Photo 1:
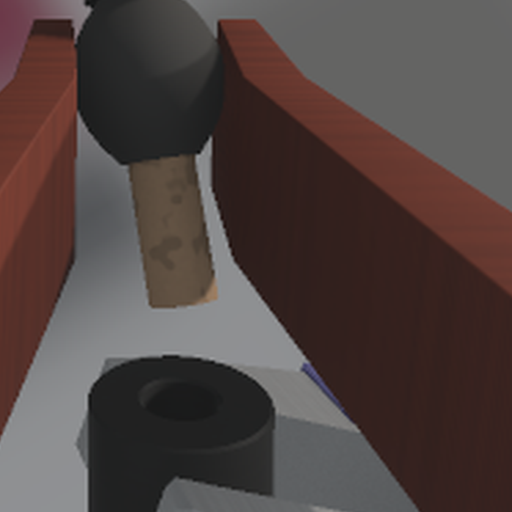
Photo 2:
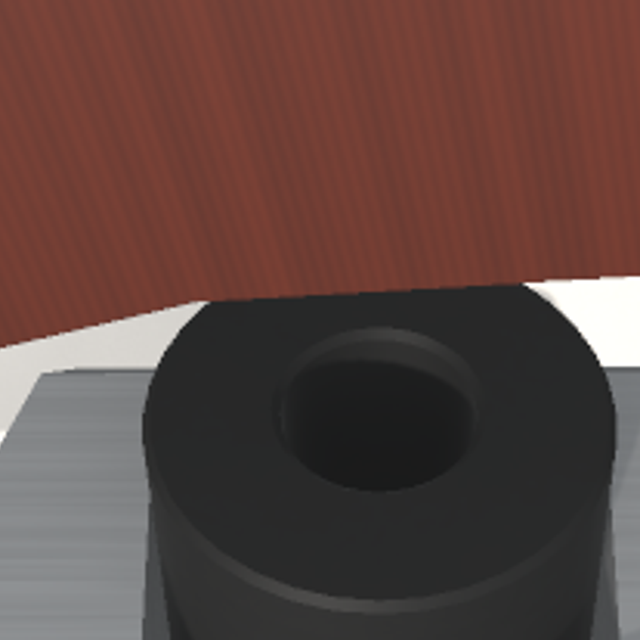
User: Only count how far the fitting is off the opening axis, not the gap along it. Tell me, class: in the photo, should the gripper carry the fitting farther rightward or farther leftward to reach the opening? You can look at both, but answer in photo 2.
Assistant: It should carry it farther rightward.
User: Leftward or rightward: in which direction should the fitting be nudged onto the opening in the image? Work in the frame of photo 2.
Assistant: Rightward
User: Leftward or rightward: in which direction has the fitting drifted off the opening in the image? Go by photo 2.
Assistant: Leftward
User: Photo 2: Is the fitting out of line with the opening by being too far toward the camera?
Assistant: No
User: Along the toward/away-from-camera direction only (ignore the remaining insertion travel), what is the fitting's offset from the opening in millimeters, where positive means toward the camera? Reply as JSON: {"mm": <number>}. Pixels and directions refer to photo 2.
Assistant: {"mm": -0.9}
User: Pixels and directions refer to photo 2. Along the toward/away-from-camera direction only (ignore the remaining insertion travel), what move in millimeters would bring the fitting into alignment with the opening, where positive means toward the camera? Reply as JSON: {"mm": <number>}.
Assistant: {"mm": 0.9}
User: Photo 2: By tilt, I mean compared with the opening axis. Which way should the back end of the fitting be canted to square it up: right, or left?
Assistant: It should be canted left.
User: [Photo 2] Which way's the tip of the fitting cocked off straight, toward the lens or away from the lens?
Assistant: Toward
